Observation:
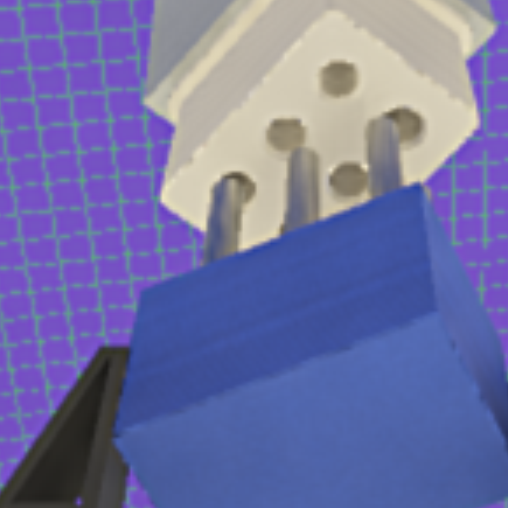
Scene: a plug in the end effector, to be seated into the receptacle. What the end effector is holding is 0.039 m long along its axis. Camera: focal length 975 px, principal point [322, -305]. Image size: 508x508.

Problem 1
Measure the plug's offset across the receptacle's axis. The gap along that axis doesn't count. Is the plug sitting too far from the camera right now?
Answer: Yes
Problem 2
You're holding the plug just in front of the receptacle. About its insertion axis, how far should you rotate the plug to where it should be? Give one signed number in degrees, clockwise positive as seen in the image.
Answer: -26°
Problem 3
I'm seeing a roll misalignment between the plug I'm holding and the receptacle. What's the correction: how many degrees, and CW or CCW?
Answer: 26° CCW
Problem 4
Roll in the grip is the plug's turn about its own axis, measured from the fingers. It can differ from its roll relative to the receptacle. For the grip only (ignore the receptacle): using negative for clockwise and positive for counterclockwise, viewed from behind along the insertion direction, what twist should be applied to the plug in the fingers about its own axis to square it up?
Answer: -25°
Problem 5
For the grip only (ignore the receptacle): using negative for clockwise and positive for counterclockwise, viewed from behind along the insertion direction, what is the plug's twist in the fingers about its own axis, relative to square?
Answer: 25°
